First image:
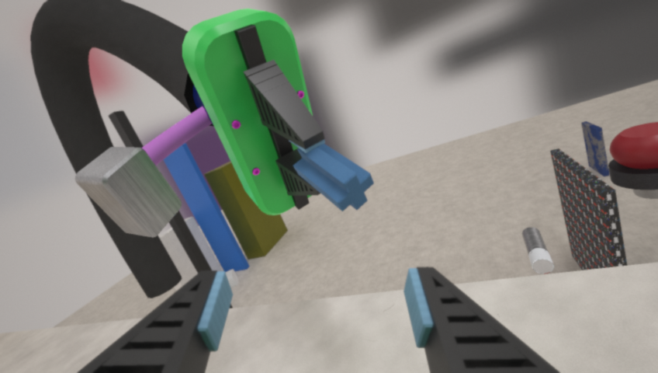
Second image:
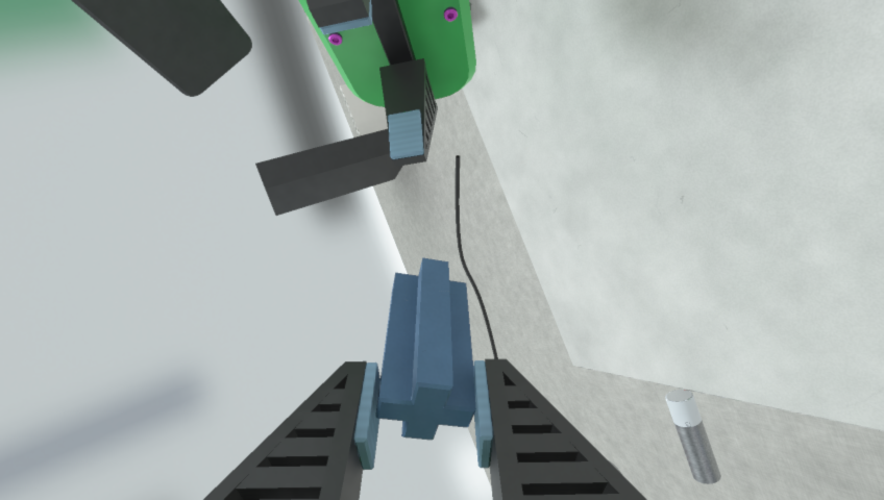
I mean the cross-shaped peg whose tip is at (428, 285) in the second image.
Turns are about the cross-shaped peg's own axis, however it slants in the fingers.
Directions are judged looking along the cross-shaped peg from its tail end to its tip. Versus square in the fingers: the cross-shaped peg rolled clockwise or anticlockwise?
clockwise

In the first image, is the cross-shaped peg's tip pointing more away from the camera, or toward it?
toward

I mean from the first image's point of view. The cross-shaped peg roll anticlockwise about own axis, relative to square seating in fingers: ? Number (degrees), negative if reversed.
13

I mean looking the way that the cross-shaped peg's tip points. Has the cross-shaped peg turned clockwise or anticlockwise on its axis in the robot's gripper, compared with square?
clockwise
